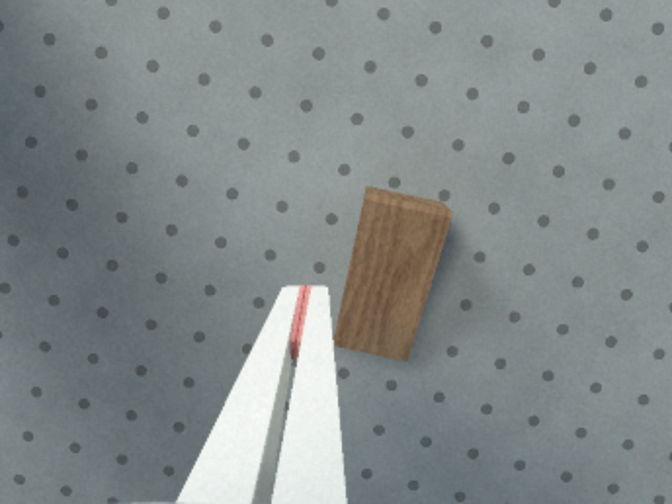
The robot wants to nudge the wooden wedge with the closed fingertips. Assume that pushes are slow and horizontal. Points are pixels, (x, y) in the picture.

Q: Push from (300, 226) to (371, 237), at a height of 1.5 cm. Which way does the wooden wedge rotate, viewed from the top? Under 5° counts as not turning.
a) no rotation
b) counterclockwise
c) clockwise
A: c
